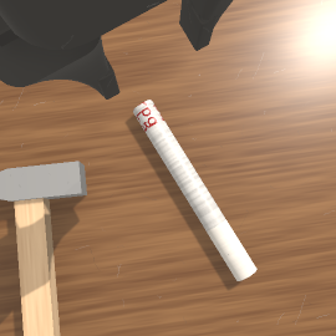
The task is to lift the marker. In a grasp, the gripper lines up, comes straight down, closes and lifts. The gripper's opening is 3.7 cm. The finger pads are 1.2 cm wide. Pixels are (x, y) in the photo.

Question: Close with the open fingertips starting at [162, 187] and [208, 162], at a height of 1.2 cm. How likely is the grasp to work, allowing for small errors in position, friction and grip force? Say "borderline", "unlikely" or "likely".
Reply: borderline
